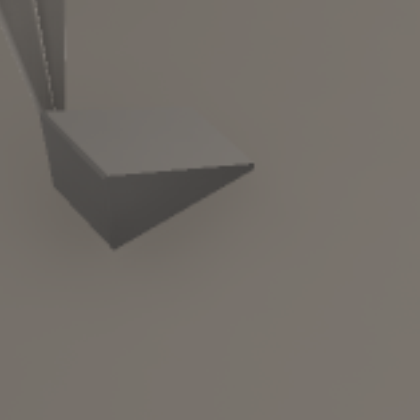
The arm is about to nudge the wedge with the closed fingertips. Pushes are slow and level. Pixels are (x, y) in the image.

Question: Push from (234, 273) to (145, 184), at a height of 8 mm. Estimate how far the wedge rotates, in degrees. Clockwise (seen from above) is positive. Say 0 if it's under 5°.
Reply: 0
